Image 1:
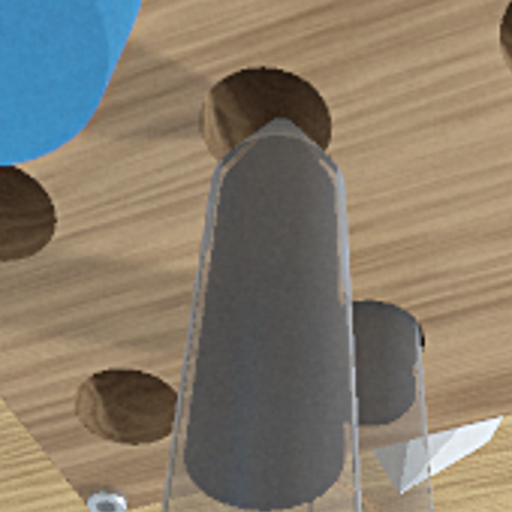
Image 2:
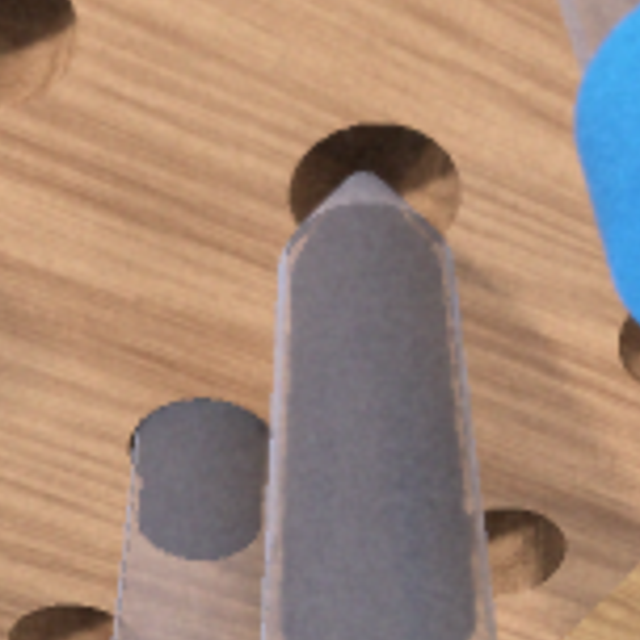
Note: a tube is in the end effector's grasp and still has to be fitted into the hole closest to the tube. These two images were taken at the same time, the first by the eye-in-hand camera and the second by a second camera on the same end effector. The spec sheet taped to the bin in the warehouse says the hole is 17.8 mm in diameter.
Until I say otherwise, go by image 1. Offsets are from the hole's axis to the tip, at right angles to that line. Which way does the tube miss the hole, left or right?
right
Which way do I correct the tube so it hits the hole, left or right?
left
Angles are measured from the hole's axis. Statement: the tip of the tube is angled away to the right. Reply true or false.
false
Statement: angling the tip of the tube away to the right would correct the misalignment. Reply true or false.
true
